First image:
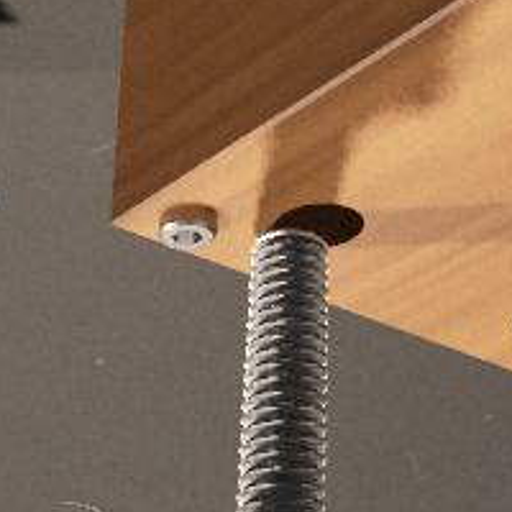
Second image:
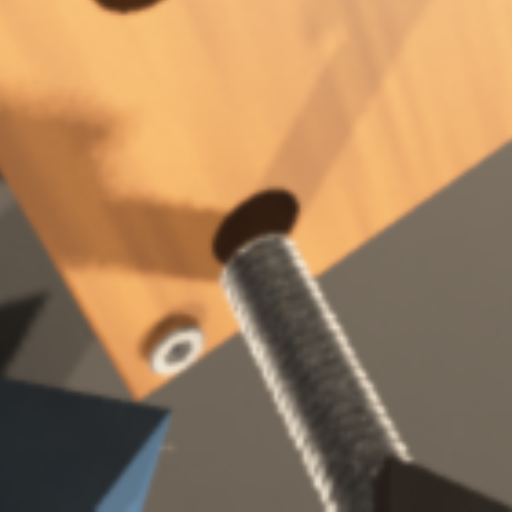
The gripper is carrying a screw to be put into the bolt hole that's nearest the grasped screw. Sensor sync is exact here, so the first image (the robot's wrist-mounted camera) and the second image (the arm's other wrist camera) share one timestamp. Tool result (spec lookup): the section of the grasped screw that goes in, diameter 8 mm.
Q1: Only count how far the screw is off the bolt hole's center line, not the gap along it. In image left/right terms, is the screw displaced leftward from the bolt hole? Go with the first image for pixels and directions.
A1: Yes
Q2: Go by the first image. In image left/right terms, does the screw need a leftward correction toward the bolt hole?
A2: No
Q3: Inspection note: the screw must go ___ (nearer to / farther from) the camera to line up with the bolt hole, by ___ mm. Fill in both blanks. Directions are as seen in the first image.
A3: Nearer to, 1.0 mm
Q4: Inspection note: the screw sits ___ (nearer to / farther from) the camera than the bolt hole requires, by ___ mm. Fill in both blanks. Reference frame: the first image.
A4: Farther from, 1.0 mm
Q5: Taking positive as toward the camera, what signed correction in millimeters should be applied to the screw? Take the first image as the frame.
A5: +1.0 mm
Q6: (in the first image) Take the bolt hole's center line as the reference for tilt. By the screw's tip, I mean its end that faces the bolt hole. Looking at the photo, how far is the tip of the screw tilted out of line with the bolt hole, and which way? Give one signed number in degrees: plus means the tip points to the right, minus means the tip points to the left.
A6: 4°
